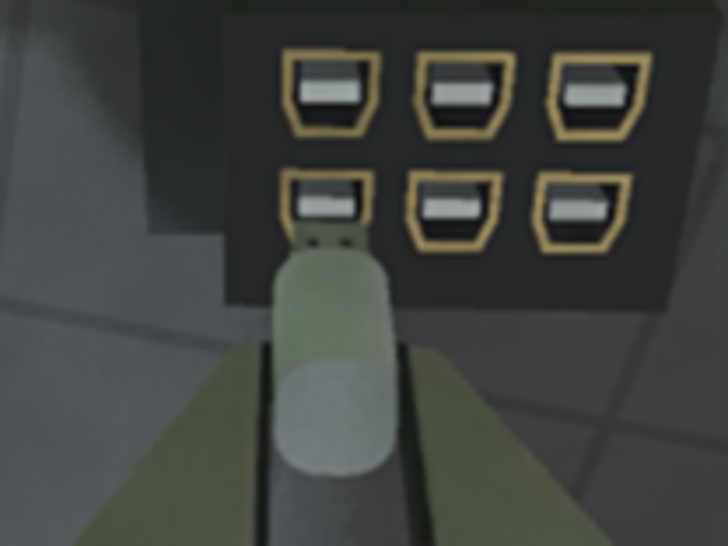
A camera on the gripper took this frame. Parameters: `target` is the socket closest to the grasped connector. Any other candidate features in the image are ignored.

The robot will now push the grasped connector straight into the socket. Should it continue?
Yes. It's lined up and straight, so guide it straight in.
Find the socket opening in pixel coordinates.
(326, 209)
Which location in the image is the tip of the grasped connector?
(327, 250)
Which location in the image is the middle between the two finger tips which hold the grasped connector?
(332, 365)
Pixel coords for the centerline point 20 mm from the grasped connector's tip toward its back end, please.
(331, 340)
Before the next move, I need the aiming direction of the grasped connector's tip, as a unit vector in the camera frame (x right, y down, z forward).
[0.03, -0.53, 0.85]
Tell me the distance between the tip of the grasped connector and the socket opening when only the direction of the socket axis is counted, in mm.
10.4
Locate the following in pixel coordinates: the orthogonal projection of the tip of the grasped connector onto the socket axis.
(328, 249)
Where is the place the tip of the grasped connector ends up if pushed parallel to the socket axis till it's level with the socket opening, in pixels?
(325, 211)
